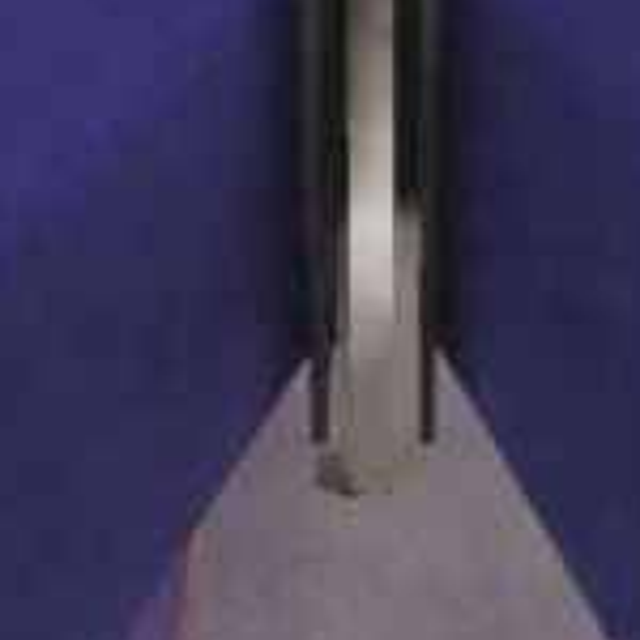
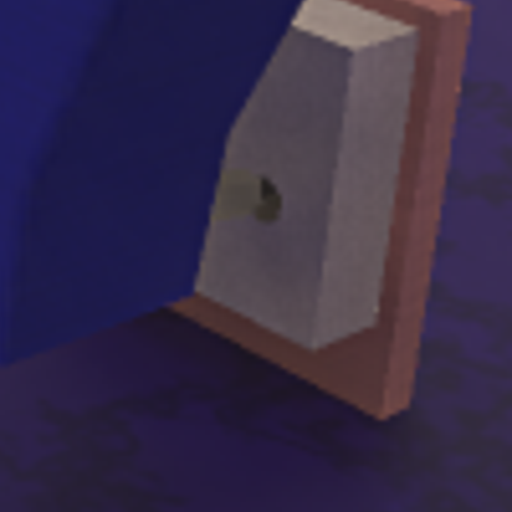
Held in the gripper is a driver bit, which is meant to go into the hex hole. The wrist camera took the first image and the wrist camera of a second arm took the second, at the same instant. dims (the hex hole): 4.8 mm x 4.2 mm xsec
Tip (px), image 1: [377, 470]
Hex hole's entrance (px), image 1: [349, 471]
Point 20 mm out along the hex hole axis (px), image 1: [343, 173]
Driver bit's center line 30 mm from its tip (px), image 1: [378, 42]
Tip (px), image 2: [248, 191]
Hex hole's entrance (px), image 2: [263, 200]
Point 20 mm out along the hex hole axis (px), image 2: [107, 254]
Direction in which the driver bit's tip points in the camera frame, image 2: [0.73, -0.09, 0.68]
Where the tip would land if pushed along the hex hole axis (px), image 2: [250, 190]
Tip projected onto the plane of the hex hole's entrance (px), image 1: [377, 475]

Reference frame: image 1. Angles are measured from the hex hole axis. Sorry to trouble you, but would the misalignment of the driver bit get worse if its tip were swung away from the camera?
Yes

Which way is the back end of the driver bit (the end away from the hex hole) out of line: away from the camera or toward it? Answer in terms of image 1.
Toward it

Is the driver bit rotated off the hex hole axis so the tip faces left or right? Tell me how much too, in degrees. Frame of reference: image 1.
Left, 0.5°

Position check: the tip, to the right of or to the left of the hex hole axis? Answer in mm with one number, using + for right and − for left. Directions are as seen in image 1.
1.6

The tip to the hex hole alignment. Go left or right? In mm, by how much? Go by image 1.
Left, 1.6 mm

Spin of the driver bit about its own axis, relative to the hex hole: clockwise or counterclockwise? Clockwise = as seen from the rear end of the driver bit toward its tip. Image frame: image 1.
Counterclockwise
